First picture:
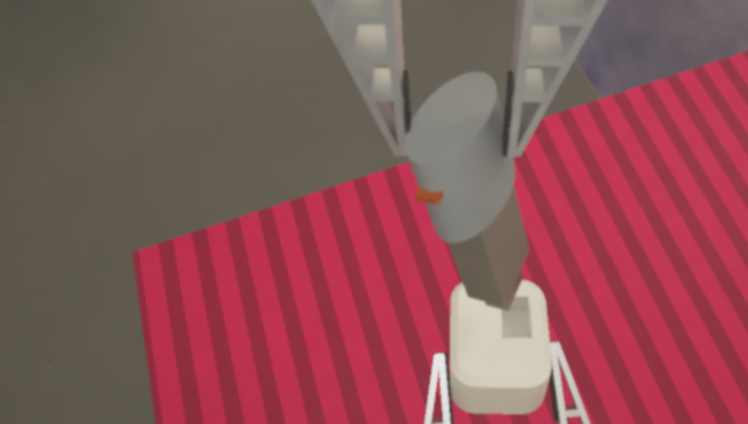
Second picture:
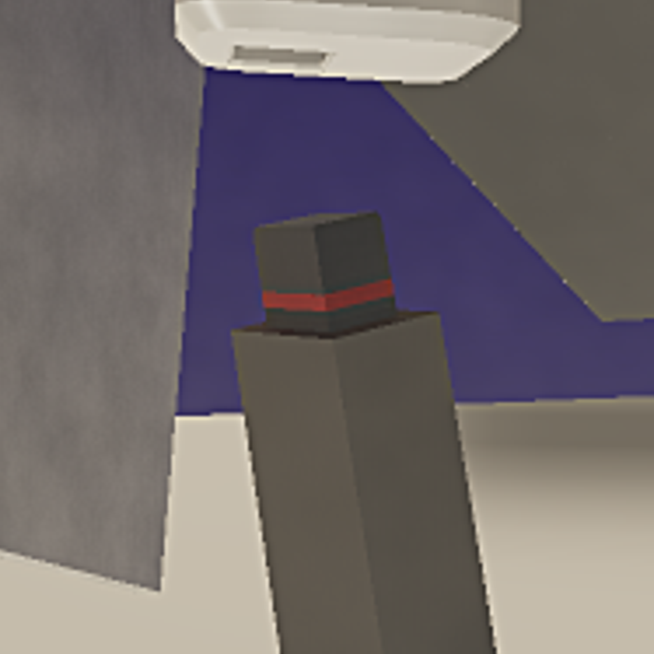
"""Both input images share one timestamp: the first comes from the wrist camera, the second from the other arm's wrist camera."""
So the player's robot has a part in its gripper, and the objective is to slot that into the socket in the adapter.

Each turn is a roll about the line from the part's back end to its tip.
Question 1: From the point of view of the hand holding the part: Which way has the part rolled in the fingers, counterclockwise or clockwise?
Clockwise
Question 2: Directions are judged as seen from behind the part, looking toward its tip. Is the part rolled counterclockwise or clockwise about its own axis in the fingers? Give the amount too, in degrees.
25.1° clockwise
